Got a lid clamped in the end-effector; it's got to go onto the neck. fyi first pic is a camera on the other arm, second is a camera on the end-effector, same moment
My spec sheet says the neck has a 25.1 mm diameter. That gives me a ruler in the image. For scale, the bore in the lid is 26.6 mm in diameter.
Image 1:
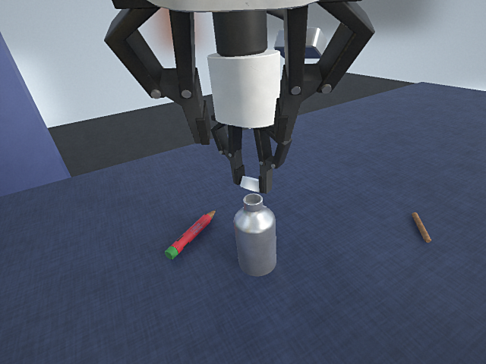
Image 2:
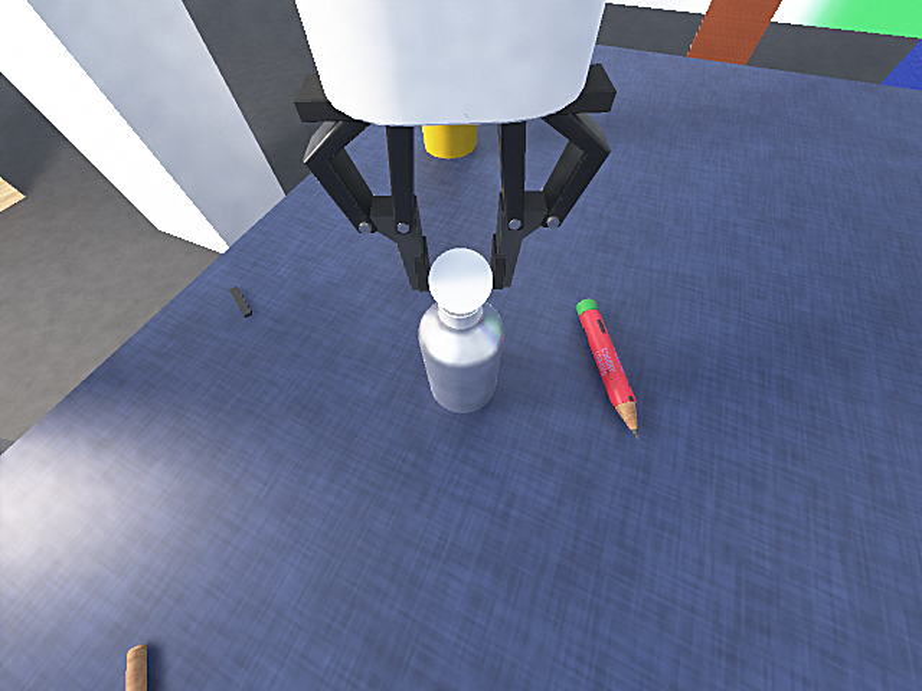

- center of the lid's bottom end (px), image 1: (252, 189)
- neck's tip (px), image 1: (252, 198)
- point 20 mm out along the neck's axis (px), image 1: (251, 185)
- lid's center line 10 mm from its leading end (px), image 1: (254, 181)
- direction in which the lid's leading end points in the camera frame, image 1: [-0.26, 0.96, 0.10]
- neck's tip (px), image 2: (460, 299)
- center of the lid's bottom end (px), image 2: (461, 283)
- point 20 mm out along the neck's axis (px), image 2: (459, 275)
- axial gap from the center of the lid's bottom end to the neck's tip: 14.1 mm
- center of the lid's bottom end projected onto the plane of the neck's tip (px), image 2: (461, 300)
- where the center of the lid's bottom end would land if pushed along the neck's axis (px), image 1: (252, 198)
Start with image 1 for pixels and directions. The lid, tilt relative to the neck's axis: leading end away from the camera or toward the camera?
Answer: toward
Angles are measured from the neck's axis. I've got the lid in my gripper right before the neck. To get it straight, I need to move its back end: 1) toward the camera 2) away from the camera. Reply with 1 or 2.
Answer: 1
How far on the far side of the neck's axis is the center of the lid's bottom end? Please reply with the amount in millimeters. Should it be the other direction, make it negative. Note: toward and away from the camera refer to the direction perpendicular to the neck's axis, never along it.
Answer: 1.2
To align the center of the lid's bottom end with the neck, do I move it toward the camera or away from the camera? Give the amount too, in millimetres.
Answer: toward, 1.2 mm
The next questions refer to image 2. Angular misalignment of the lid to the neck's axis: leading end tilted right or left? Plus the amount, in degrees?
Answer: right, 1°
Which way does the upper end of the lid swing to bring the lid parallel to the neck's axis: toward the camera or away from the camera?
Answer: away
